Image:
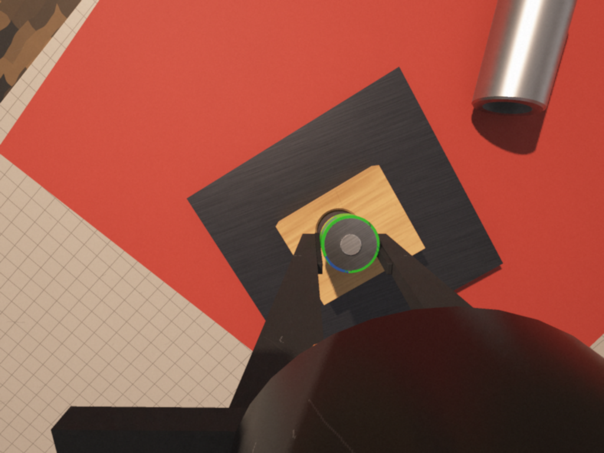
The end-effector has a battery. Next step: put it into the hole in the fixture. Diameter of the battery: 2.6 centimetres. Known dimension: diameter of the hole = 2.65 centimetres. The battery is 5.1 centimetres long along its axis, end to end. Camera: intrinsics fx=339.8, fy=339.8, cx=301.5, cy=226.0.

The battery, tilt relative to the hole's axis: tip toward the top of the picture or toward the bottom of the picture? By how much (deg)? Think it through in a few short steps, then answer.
Tip at [339, 233]
50 mm back along its center line: [350, 244]
If it were straight, that would be at [350, 252]
The difference has a component of 7.9 px toward the top of the picture
At about 2.2 px/mm, that's 7.9 / 2.2 = 3.6 mm
Its tail end leans asin(3.6 / 50) = 4° that way, so its tip points toward the bottom of the picture
=> down, 4°
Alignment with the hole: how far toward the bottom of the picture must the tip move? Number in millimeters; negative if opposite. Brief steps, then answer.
Tip at [339, 233], hole at [338, 231]
Gap along the axis ≈ 5.1 mm
Pushed straight in, it lands at [338, 231]
Its miss has a component of 0.1 px toward the bottom of the picture
Scale that way ≈ 1.63 px/mm
Offset = 0.1 / 1.63 = 0.1 mm
=> -0.1
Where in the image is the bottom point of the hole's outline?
[338, 253]
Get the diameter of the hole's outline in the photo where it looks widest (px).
44 px
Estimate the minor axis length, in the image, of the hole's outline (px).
43 px
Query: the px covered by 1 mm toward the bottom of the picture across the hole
1.6
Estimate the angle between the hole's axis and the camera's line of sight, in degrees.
11°
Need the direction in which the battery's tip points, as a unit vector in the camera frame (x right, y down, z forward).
[0.01, -0.08, 1.00]
